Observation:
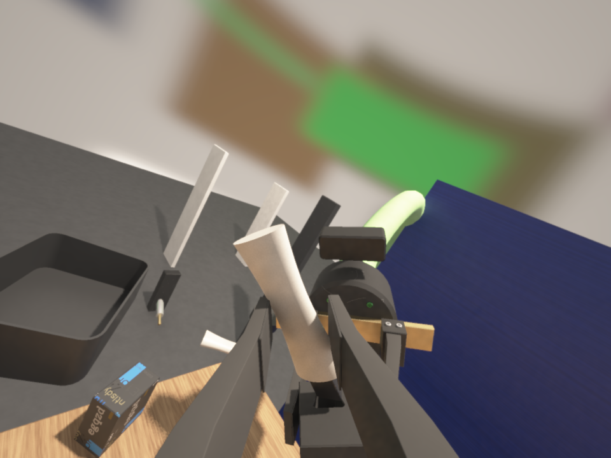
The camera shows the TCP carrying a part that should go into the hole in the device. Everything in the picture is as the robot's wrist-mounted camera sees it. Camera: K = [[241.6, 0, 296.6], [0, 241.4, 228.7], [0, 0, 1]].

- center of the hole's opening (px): (327, 398)
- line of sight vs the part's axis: 46°
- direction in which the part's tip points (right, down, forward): [0.39, 0.90, 0.18]
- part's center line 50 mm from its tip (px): (293, 311)

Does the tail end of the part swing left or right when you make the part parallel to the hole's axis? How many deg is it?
right, 21°
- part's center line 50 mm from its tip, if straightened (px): (332, 303)

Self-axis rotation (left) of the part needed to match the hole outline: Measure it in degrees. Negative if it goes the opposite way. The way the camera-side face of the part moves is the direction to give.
-29

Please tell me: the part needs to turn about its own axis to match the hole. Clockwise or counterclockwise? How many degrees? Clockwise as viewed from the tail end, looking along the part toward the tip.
counterclockwise, 29°
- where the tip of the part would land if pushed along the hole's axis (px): (331, 400)
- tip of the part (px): (331, 392)
